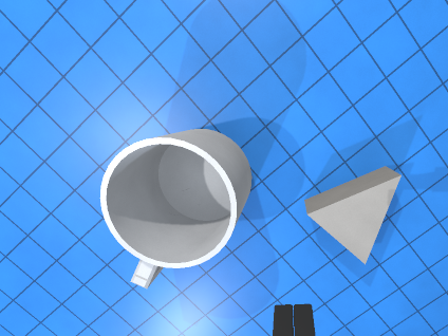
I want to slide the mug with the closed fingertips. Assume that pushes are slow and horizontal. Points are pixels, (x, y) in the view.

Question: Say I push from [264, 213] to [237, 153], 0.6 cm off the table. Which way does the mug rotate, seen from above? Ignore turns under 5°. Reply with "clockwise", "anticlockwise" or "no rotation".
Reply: anticlockwise
